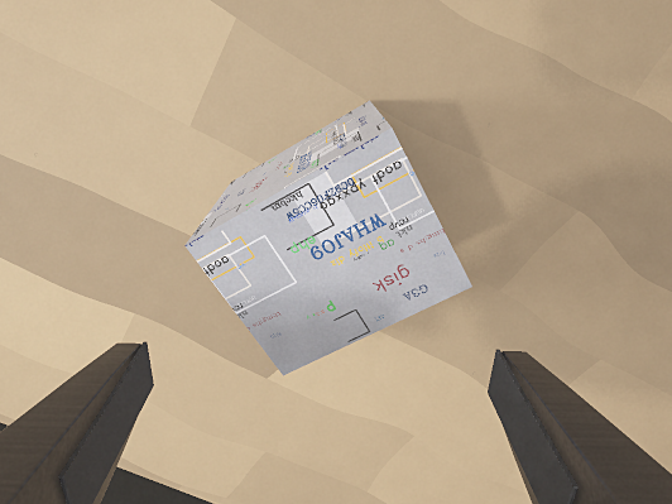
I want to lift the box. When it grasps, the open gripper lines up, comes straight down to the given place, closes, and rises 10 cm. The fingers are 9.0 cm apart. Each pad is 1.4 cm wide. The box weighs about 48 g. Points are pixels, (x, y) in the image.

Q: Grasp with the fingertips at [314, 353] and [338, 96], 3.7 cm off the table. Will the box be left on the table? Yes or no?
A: No
